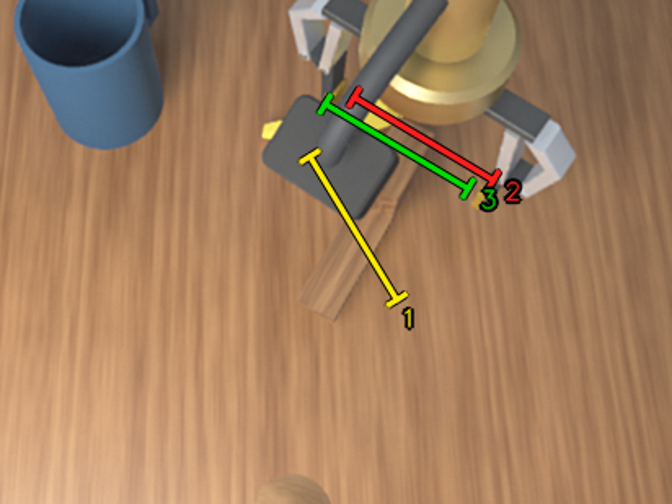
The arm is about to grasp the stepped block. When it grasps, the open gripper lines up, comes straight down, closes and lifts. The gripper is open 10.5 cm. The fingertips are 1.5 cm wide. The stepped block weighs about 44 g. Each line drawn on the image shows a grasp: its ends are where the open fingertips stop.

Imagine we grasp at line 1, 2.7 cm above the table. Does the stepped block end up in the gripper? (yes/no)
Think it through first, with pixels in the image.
Open fingertips: (309, 156) and (396, 299)
Way in: clear.
Between the pads: nothing. They close 0.7 cm to the side of it.
Answer: no
